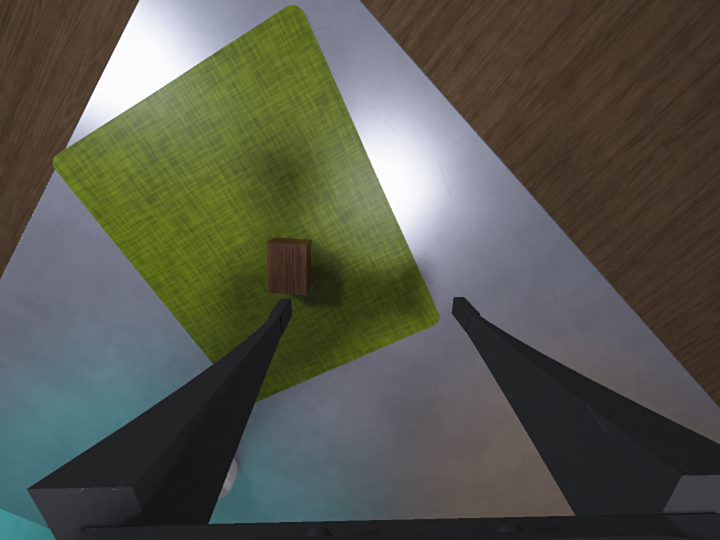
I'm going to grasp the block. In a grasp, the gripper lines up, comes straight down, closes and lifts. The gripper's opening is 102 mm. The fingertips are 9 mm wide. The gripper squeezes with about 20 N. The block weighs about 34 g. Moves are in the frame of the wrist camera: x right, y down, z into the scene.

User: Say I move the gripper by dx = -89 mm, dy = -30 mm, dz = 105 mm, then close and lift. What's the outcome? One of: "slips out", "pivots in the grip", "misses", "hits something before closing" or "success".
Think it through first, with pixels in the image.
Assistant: Open fingertips: [232, 263] and [331, 262]
Their height above the table: 17 mm
Way in: clear.
The fingers overlap it by 10 mm from their tips.
Width at the pads: 38 mm
Once gripped, the pads press on it head-on.
Weight: about 34 g
Center of mass: [290, 265], 4 mm horizontally from the middle of where it's gripped
The pads can hold that.
Answer: success

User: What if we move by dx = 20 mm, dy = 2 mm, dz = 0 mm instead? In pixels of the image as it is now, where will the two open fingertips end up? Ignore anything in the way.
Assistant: [322, 310] and [482, 308]

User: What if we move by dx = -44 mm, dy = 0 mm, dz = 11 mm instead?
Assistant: [231, 304] and [382, 303]

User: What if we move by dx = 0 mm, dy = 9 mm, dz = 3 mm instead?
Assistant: [293, 320] and [450, 318]

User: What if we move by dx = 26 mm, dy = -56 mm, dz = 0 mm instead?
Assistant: [332, 218] and [492, 217]

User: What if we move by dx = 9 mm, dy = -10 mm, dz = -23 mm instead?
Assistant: [297, 294] and [483, 292]

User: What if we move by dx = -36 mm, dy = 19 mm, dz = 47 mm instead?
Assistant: [263, 322] and [388, 321]

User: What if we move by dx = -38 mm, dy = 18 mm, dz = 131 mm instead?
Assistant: [288, 306] and [377, 305]

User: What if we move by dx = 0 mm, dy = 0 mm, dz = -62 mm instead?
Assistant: [249, 330] and [508, 327]
